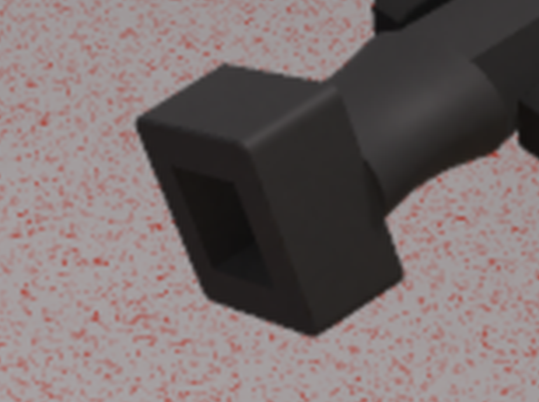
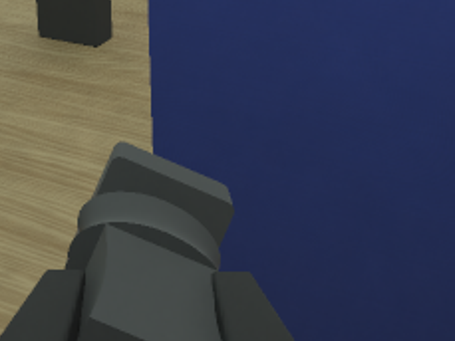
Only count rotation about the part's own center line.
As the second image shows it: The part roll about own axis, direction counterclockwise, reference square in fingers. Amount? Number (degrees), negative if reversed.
-22.5

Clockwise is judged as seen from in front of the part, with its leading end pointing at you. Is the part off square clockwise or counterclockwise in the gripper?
Counterclockwise
